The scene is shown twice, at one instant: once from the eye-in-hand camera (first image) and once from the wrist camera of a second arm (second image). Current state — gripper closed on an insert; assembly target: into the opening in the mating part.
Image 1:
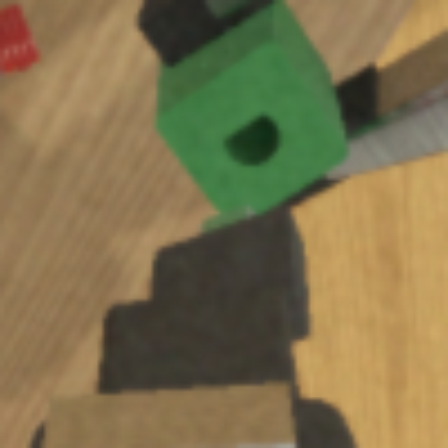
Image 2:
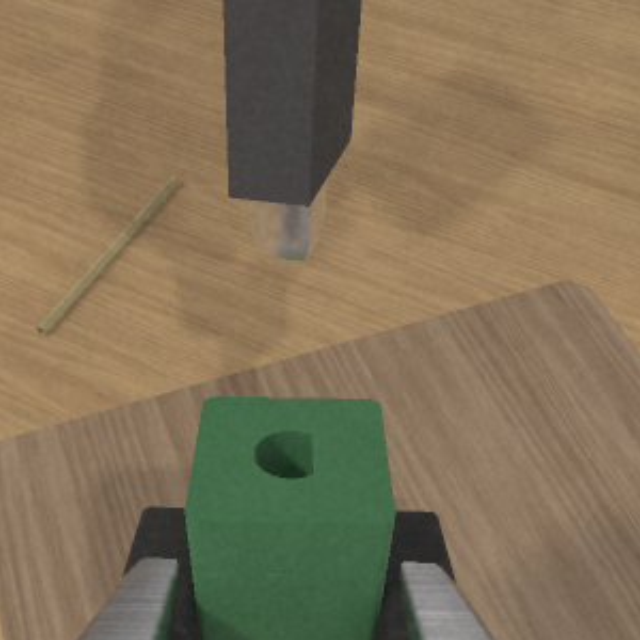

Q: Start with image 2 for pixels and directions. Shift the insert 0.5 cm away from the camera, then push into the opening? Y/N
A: No. That move goes the wrong way. Twist the insert 13 degrees counterclockwise, as seen from its back end. Shift the insert 0.5 cm towards the camera. Then guide it straight in.
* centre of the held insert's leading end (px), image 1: (230,223)
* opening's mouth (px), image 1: (252,139)
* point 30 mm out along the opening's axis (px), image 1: (259,233)
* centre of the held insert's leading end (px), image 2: (293,246)
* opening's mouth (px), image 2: (290,453)
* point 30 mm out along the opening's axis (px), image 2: (295,170)
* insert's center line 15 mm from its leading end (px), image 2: (299,62)
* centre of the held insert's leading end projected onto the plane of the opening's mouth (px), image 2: (290,428)
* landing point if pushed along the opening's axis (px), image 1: (227,156)
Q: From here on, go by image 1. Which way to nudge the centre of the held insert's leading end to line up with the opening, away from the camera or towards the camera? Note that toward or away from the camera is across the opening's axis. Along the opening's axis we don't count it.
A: towards
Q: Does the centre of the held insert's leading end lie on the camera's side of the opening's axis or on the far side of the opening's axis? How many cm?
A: far side, 0.2 cm
